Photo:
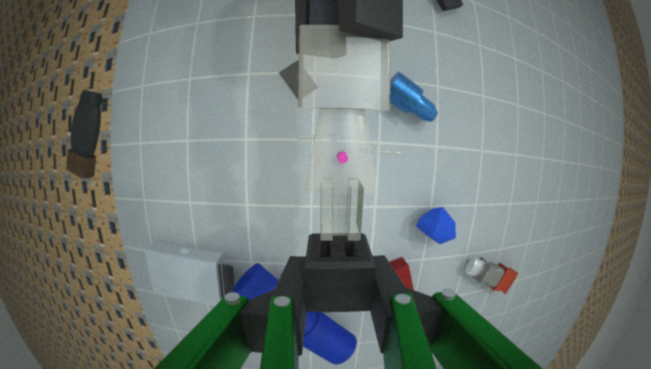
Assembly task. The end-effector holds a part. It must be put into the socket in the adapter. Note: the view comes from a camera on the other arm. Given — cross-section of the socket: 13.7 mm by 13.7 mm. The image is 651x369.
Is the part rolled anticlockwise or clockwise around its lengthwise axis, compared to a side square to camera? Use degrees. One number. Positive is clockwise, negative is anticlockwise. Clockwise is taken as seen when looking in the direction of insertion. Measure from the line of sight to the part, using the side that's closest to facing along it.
-4
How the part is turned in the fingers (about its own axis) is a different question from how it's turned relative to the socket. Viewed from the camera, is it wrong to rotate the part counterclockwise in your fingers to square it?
No
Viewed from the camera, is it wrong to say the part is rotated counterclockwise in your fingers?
Yes
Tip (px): (339, 232)
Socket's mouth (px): (337, 247)
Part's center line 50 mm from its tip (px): (343, 84)
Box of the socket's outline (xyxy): [318, 238, 357, 256]
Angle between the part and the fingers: 1 deg
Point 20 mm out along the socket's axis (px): (338, 196)
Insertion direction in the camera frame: [0.00, 0.97, 0.25]
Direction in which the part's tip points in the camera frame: [-0.01, 0.97, 0.26]
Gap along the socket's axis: 7.2 mm
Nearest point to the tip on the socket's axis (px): (337, 229)
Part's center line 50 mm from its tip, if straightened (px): (341, 84)
